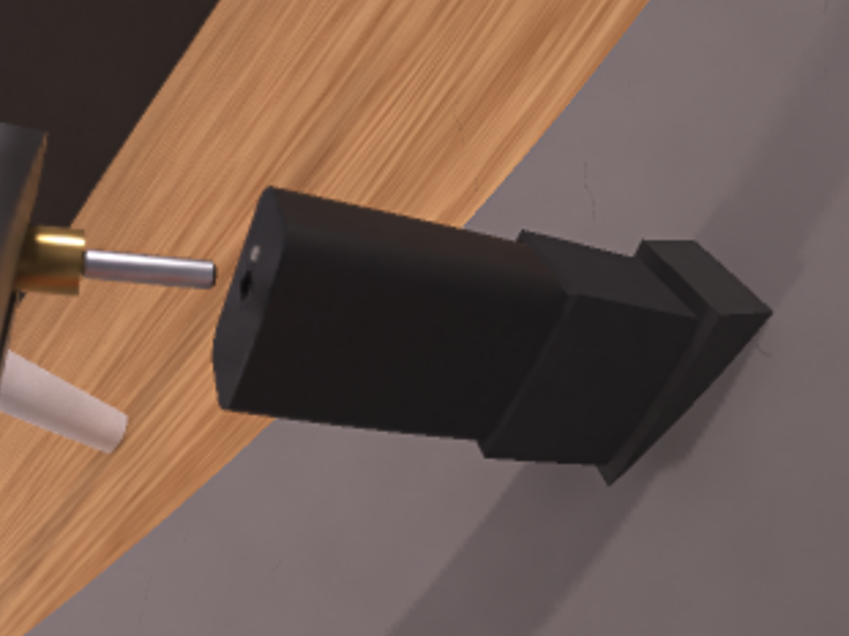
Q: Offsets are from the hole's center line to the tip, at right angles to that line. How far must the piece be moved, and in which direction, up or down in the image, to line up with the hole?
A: 0.6 mm down
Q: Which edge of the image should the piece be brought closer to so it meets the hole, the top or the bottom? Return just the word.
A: bottom
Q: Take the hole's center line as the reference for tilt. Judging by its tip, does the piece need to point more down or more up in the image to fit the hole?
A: down
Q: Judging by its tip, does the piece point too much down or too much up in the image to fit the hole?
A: up
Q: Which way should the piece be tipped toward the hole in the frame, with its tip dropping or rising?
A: dropping
